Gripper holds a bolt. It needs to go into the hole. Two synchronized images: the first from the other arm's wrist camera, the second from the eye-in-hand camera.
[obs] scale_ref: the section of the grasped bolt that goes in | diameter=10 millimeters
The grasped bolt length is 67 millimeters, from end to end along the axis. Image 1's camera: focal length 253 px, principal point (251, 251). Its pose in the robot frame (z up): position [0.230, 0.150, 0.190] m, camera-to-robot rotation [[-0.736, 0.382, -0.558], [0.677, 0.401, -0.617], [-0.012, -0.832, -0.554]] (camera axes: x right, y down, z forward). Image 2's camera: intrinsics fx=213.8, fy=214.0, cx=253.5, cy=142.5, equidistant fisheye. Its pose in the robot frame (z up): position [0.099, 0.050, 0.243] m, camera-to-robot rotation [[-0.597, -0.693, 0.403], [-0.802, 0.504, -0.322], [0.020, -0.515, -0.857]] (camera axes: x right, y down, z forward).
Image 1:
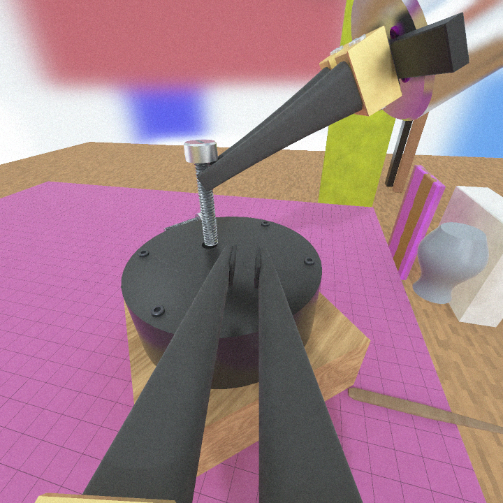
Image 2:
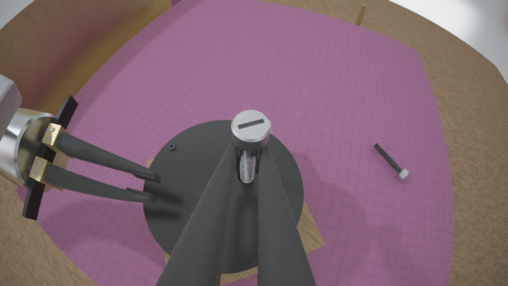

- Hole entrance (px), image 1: (209, 244)
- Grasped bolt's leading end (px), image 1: (211, 243)
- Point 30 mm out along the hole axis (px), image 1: (204, 204)
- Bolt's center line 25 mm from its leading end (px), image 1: (207, 210)
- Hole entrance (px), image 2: (245, 175)
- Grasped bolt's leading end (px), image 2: (246, 177)
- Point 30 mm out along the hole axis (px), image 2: (244, 157)
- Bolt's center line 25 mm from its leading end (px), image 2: (248, 162)
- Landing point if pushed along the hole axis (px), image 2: (246, 177)
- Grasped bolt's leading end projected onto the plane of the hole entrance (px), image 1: (211, 243)
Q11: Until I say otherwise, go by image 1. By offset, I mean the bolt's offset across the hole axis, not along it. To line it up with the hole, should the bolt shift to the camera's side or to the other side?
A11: the camera's side
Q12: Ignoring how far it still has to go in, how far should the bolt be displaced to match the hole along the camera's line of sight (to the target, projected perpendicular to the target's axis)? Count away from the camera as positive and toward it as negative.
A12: -1.2 mm
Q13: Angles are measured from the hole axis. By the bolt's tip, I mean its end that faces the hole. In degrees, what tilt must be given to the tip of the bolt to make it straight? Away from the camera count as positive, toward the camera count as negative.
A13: +2°
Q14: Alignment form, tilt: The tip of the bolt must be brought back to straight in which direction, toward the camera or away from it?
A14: The tip must be brought back 2° away from the camera.
